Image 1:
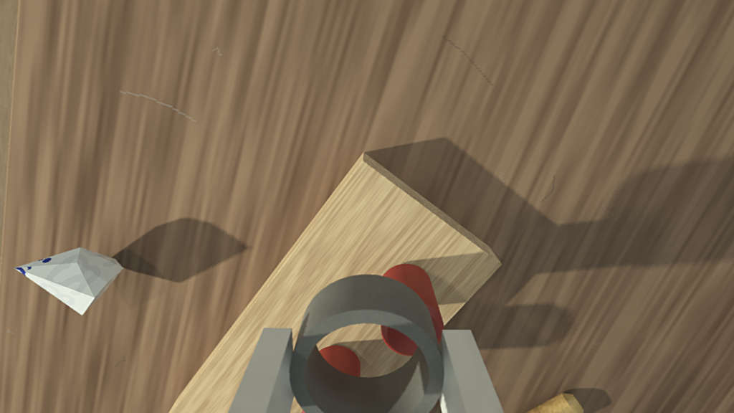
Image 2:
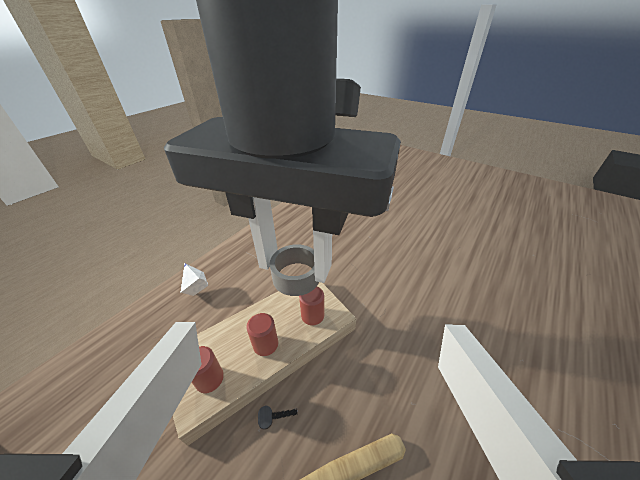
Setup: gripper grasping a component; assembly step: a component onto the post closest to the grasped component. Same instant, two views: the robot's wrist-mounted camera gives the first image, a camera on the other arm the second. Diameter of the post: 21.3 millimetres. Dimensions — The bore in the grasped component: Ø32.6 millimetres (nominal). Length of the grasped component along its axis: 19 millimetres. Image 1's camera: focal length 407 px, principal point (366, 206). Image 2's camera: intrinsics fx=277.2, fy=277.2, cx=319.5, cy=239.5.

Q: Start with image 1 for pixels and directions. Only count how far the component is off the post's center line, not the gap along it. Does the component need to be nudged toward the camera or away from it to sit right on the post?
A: Away from it

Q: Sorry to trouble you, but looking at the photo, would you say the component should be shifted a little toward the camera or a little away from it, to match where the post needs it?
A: away

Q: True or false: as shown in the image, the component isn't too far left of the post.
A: False

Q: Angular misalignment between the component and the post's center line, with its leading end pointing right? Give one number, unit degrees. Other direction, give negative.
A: 0
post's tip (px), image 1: (413, 333)
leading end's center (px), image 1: (367, 333)
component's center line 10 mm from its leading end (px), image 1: (366, 354)
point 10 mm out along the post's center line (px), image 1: (416, 352)
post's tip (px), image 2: (311, 293)
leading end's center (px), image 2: (296, 277)
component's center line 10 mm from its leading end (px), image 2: (295, 269)
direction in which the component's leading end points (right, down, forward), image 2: [0.01, 0.76, 0.65]
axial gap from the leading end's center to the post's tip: 9.2 mm
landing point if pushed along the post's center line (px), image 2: (297, 284)
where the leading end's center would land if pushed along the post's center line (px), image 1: (367, 316)
